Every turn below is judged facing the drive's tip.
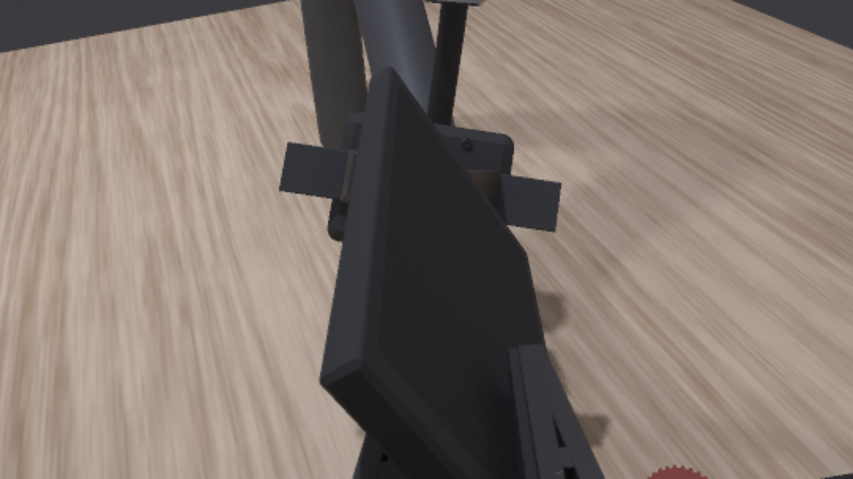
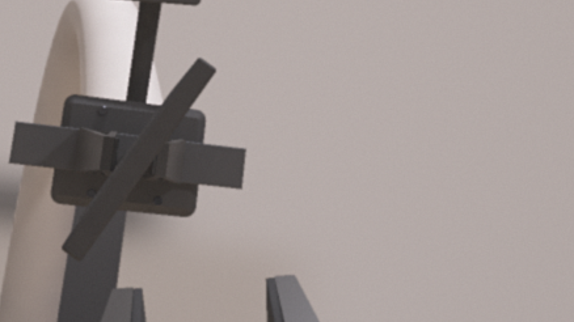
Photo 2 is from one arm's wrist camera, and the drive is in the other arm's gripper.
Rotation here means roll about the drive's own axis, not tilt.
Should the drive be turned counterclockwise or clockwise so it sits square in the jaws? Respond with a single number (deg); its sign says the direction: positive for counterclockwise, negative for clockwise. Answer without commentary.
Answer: +29

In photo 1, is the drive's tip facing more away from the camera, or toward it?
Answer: away

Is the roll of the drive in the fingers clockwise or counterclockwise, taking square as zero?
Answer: clockwise
